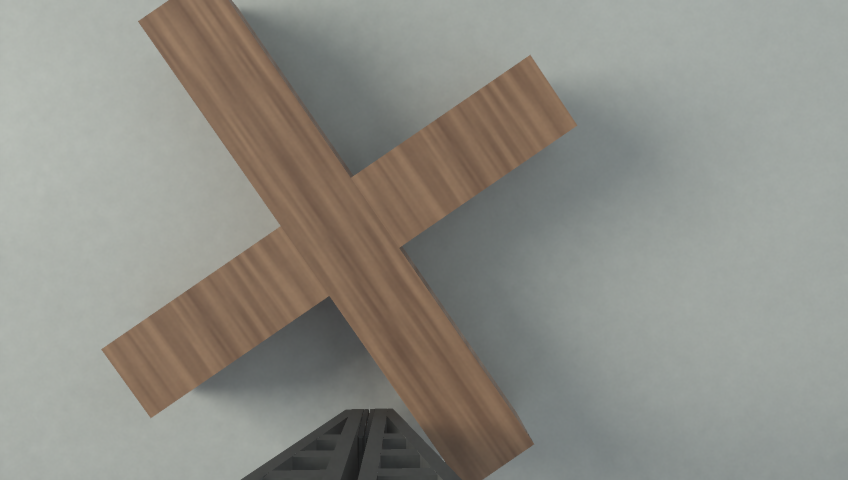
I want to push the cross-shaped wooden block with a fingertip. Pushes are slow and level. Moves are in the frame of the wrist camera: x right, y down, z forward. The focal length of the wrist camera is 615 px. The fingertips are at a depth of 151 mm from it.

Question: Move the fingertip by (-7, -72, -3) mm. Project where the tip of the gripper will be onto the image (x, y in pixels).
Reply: (341, 142)

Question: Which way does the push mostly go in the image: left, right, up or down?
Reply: up

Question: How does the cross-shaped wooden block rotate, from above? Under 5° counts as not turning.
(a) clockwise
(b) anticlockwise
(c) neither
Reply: c
